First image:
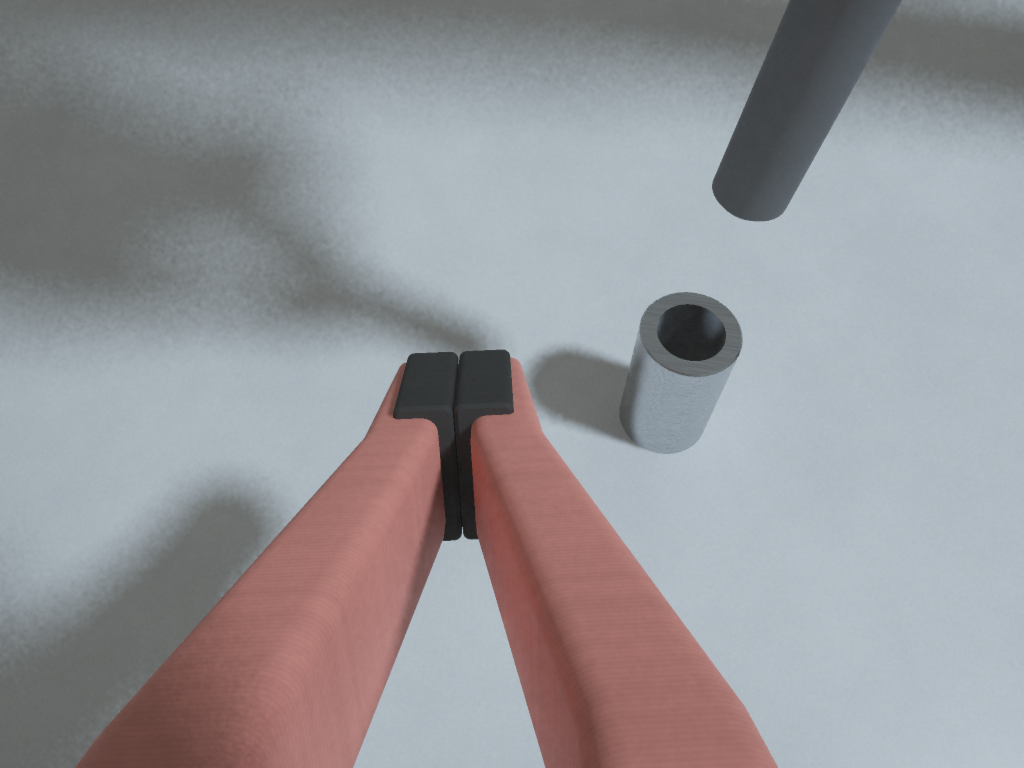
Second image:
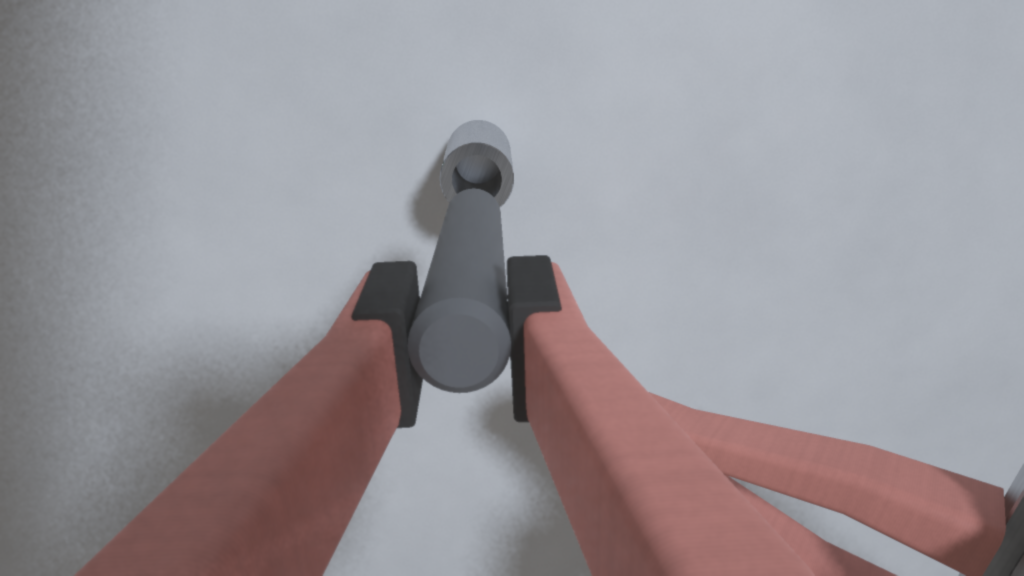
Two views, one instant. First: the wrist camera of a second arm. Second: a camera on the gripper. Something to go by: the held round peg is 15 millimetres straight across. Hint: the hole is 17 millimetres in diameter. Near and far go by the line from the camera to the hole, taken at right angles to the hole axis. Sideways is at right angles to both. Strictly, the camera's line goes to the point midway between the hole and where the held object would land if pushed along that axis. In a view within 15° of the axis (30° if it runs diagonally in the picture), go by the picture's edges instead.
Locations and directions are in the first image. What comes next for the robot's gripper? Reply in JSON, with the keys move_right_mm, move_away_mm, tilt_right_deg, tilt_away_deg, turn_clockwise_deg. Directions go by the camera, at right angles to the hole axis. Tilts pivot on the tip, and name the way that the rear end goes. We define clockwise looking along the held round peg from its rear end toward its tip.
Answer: {"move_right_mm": -1.6, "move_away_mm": -1.2, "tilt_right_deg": -5, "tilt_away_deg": -3, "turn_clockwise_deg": 0}
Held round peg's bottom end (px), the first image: [746, 199]
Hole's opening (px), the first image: [691, 332]
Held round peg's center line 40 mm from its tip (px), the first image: [840, 7]
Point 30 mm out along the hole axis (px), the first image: [719, 251]
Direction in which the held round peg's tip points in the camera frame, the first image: [-0.10, 0.52, 0.85]
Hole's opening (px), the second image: [476, 179]
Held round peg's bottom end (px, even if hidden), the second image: [473, 214]
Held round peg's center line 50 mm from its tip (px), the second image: [468, 263]
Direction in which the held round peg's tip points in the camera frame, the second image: [-0.03, -0.31, 0.95]
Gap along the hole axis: 44.9 mm
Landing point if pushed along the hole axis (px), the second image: [476, 174]
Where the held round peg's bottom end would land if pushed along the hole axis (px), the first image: [699, 330]
